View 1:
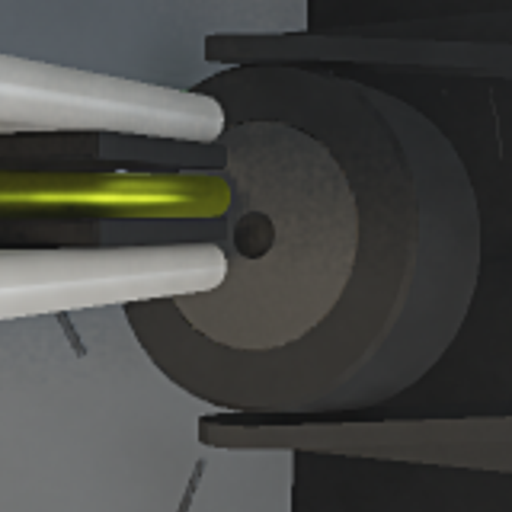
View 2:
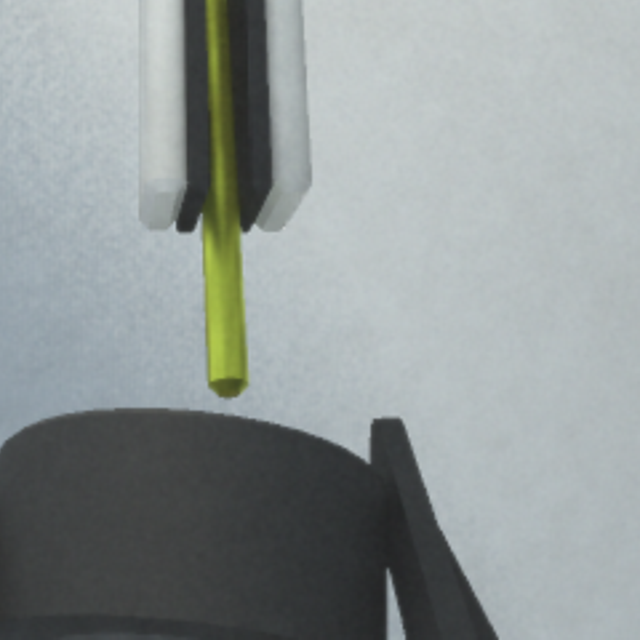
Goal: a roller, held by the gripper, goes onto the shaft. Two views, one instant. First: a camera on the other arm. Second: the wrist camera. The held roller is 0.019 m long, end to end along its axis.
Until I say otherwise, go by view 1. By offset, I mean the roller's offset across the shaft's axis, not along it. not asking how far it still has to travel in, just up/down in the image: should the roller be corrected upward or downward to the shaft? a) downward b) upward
b

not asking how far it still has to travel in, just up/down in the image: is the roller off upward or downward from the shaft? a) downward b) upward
a

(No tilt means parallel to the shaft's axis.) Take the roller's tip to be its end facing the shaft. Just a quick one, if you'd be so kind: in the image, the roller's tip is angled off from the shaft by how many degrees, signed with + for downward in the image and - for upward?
-6°

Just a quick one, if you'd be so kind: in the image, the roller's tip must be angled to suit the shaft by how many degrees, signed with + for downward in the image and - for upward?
+6°

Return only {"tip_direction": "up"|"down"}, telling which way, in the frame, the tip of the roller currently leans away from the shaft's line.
{"tip_direction": "up"}
